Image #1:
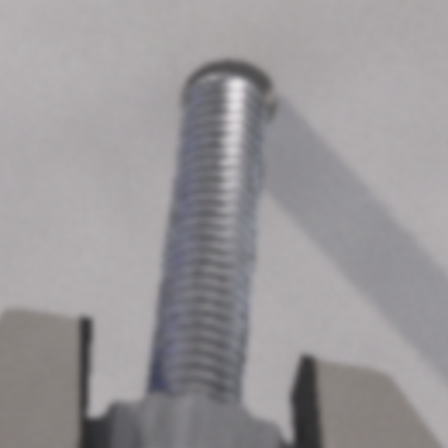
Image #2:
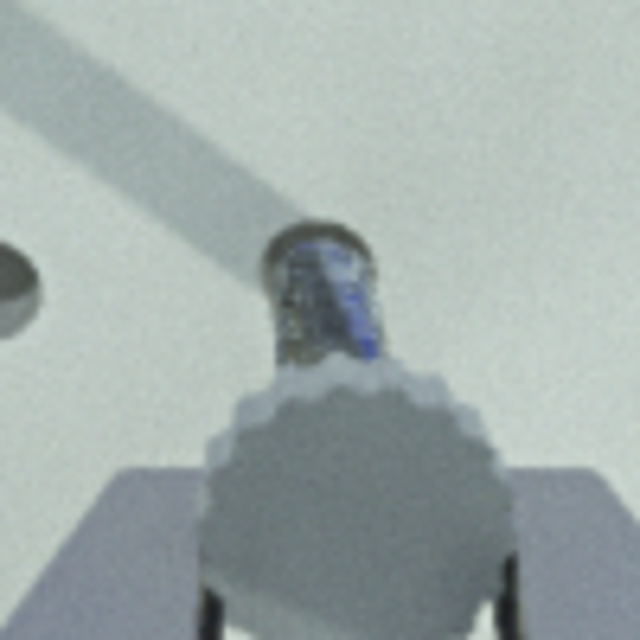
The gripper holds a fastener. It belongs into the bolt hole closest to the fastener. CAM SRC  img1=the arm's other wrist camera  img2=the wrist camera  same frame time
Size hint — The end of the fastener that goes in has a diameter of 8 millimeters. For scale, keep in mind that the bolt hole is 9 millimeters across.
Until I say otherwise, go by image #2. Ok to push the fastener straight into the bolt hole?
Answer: No. Tilt the fastener's rear end 10° away from the camera, pivoting on its tip. Move the fastener 0.0005 m toward the camera. Then slide it straight in.
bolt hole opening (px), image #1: [228, 101]
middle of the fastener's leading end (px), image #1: [225, 105]
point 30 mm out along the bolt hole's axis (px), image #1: [227, 293]
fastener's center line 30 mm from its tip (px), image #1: [199, 343]
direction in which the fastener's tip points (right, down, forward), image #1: [0.09, -0.65, 0.76]
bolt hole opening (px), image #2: [317, 272]
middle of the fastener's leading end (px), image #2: [322, 288]
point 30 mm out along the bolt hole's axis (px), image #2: [320, 472]
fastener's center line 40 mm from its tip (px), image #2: [348, 476]
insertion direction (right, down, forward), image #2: [-0.01, -0.42, 0.91]
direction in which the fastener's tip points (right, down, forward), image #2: [-0.04, -0.26, 0.97]
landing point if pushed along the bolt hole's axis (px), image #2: [322, 278]
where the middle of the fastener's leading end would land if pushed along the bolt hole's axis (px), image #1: [226, 96]
